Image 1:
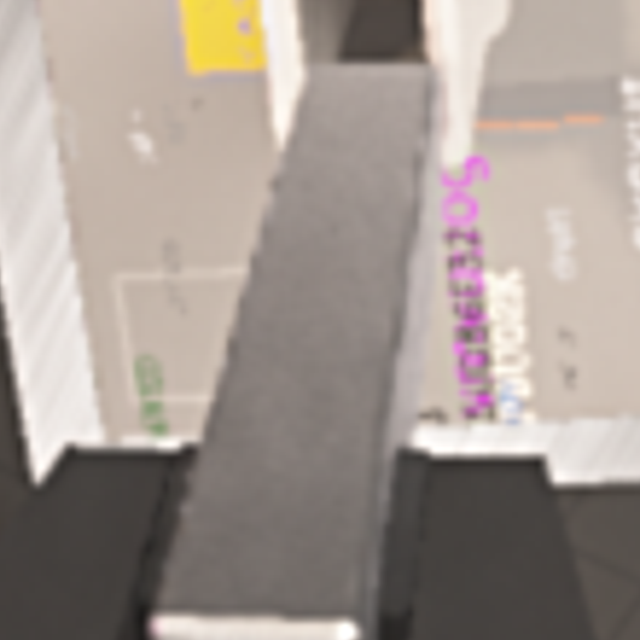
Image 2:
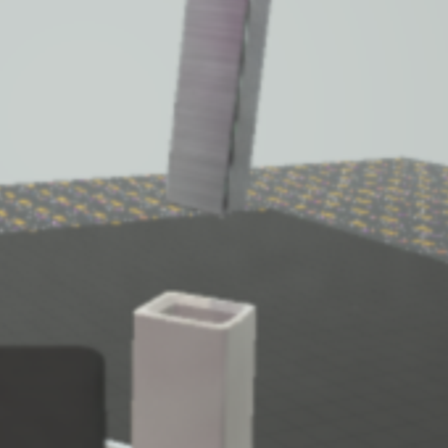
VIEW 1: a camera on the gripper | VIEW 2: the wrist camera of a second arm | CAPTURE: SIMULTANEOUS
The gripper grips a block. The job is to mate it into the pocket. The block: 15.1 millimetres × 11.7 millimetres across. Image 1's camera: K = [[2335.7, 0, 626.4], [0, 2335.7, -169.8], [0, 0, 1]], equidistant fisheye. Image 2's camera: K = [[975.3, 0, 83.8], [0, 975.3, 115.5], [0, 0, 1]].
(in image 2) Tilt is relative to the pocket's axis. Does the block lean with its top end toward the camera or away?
toward
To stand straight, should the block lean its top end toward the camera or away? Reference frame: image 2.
away
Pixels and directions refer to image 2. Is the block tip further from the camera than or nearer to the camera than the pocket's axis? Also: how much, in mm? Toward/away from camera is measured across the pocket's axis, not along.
further, 2.9 mm
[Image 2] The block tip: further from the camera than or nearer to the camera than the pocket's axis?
further
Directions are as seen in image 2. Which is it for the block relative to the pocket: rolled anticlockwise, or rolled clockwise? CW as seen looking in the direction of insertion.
clockwise
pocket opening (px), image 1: [362, 63]
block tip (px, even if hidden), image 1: [374, 141]
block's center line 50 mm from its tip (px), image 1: [313, 454]
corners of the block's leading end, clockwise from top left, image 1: [311, 67], [432, 68], [436, 213], [318, 211]
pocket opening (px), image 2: [195, 308]
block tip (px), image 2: [204, 206]
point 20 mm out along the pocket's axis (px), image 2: [198, 218]
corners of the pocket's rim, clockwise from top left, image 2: [150, 310], [174, 296], [239, 307], [219, 322]
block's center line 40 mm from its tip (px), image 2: [225, 24]
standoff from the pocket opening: 22.2 mm
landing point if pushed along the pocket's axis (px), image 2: [201, 305]
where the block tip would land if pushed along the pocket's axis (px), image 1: [396, 62]
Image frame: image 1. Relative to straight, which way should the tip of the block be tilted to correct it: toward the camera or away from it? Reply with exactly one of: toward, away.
away
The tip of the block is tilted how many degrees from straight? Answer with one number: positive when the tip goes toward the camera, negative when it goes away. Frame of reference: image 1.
+5°
